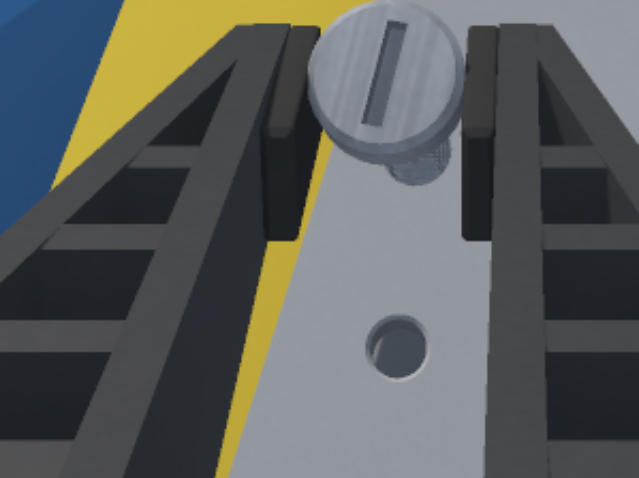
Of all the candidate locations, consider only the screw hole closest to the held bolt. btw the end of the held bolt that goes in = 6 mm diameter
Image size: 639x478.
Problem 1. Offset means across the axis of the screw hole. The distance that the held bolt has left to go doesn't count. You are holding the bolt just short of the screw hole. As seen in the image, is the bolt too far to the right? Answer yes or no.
Yes

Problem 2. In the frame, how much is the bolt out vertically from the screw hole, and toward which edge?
5 mm, toward the top edge

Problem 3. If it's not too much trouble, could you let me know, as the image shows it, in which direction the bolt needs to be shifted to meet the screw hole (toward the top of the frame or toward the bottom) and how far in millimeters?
Toward the bottom of the frame, 5 mm

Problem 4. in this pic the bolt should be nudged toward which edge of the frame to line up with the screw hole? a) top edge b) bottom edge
b

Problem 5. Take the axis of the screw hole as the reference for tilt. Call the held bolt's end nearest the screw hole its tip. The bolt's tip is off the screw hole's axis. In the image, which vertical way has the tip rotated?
Up

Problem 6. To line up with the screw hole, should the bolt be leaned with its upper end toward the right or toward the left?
Its upper end should be leaned toward the right.

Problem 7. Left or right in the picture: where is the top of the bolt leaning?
Left

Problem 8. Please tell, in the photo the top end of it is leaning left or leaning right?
left
